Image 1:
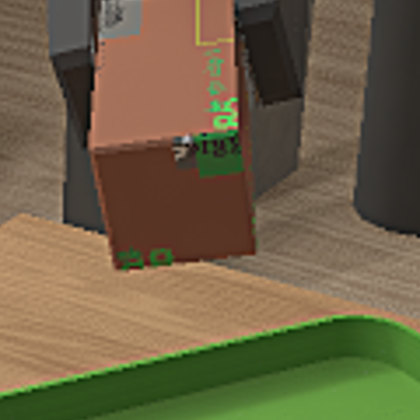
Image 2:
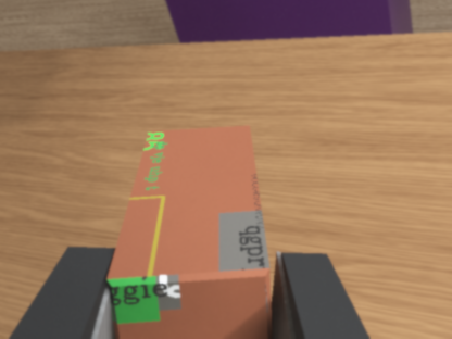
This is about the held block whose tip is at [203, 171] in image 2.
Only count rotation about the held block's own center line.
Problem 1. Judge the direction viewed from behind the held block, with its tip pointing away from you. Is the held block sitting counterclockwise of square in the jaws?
yes

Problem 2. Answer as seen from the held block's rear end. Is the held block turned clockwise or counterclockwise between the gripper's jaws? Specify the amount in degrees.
counterclockwise, 6°

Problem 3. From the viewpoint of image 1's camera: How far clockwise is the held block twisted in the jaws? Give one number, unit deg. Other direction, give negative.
+6

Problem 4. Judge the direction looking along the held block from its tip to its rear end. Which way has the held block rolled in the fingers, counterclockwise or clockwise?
clockwise
